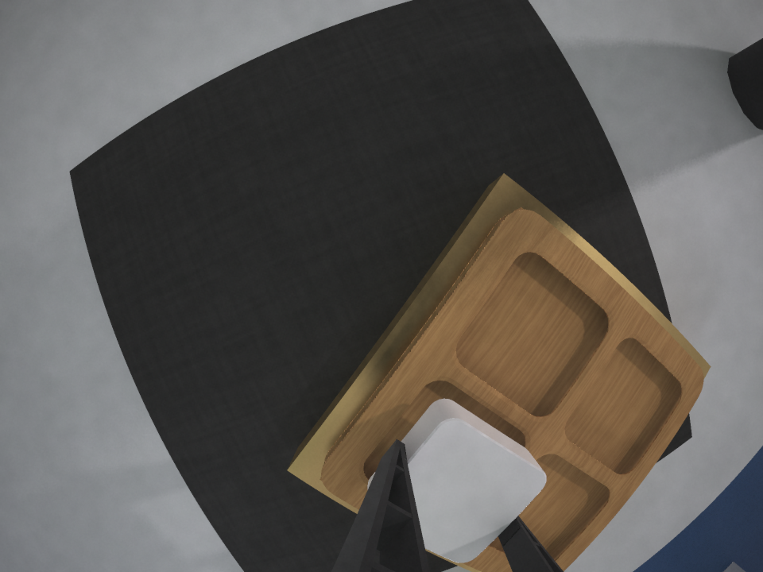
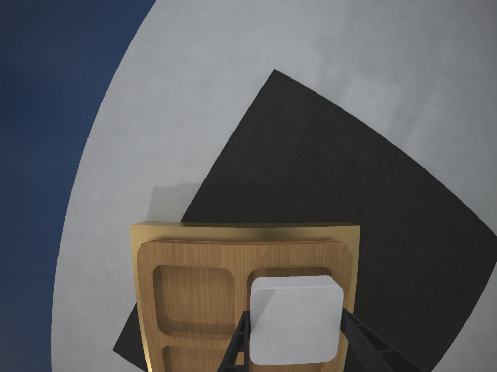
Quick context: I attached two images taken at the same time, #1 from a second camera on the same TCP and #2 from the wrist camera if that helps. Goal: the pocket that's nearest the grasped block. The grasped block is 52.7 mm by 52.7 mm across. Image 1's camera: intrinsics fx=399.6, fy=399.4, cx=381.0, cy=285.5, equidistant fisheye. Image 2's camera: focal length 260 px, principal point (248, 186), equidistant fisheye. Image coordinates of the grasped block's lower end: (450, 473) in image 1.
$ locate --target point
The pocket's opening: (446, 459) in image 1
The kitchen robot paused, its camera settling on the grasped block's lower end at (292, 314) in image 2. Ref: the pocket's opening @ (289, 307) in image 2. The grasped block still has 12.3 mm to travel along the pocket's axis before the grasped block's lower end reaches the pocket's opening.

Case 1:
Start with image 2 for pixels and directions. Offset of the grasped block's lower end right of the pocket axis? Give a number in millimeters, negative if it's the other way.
0.2
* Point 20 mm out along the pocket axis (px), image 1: (454, 480)
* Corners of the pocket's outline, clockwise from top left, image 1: (435, 372), (534, 439), (455, 530), (355, 473)
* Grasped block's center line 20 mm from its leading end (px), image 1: (459, 499)
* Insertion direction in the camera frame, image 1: [0.00, -0.03, 1.00]
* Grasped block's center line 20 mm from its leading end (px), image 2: (296, 328)
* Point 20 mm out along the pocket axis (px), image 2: (294, 320)
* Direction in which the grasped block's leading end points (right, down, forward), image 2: [0.04, 0.05, 1.00]
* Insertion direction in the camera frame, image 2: [0.02, 0.02, 1.00]
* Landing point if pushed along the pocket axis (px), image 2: (289, 306)
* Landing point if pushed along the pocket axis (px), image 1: (446, 460)
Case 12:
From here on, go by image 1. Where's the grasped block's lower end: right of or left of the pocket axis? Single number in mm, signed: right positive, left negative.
-0.5
